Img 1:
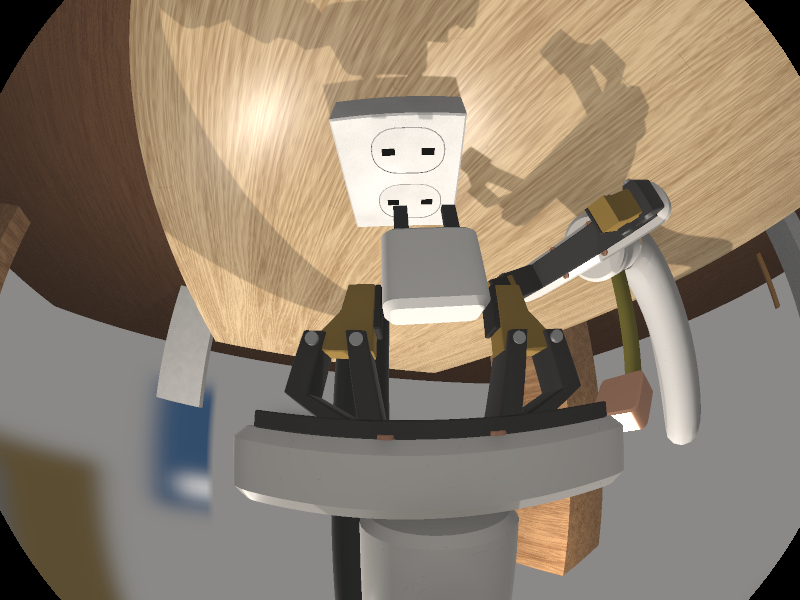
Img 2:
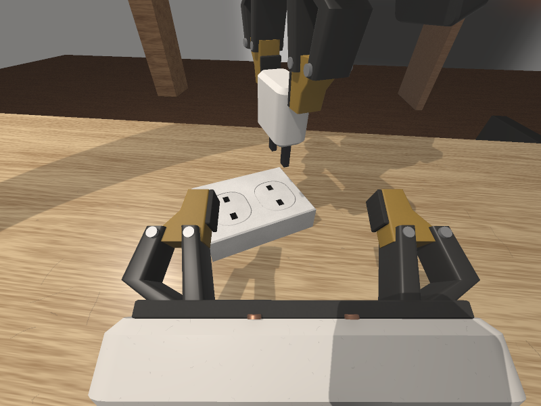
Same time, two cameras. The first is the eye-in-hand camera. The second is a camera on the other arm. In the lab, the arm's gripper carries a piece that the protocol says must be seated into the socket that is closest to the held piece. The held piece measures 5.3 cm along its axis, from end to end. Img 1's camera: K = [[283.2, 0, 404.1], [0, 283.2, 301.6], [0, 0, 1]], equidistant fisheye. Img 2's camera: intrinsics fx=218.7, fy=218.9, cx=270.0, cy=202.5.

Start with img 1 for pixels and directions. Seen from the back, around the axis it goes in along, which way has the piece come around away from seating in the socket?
Clockwise
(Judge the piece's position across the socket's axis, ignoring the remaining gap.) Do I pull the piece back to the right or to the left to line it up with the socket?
left
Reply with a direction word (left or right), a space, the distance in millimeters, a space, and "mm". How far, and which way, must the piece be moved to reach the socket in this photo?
left 6.9 mm
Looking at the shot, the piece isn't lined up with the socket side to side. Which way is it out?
Right
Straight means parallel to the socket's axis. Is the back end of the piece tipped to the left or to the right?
right
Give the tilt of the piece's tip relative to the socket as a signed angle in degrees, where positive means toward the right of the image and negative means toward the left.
-3°
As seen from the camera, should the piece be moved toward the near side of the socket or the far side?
near
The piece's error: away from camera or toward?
Away from the camera.
